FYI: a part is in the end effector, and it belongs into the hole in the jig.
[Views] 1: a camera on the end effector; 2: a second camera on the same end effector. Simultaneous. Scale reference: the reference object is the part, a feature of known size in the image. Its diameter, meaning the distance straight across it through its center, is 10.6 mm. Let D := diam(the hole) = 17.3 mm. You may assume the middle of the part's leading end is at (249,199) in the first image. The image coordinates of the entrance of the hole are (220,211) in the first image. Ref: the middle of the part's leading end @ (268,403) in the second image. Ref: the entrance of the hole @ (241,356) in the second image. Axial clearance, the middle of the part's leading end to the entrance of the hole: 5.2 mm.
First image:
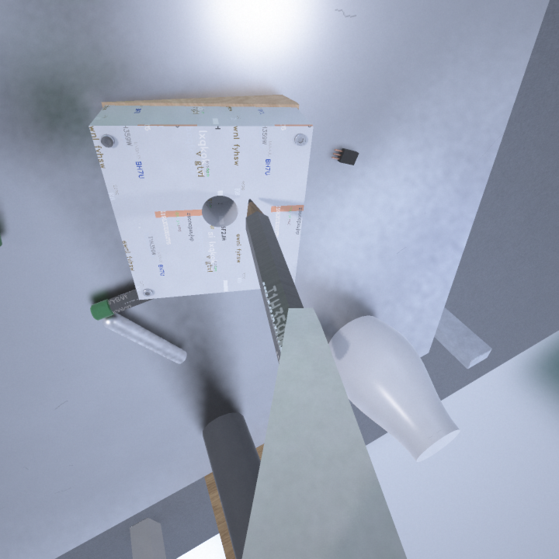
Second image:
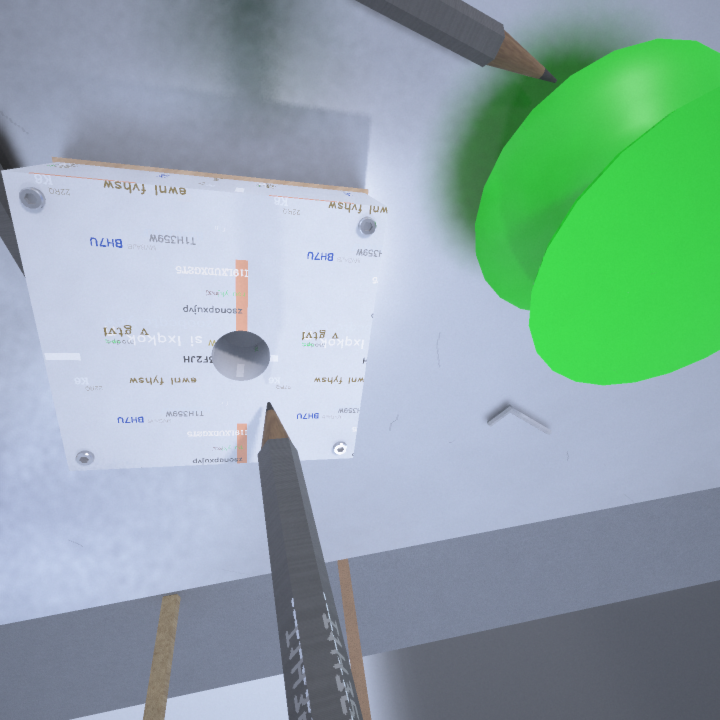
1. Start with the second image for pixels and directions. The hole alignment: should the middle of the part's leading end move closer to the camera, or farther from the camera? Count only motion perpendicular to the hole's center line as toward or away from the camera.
Closer

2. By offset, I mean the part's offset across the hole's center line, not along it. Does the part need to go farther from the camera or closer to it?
Closer to the camera, by 13.6 mm.
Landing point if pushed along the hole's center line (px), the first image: (248,194)
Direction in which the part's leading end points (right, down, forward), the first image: [-0.19, -0.56, 0.80]
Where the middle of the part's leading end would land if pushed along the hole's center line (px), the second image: (268,394)
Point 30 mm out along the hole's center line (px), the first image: (224,247)
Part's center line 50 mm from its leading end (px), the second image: (292,533)
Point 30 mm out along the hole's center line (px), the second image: (236,413)

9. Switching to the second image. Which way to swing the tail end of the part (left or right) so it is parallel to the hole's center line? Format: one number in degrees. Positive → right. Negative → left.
-5

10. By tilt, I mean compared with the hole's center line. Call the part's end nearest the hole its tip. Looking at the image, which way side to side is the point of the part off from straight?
Left
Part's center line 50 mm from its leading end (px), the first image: (267,257)
